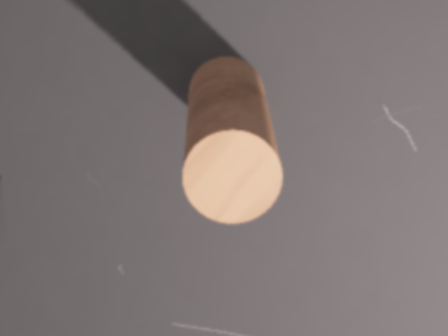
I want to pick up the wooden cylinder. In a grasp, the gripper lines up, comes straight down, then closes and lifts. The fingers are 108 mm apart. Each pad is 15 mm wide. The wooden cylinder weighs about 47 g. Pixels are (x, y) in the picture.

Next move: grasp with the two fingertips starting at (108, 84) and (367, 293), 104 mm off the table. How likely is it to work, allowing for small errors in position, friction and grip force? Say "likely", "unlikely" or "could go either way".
unlikely
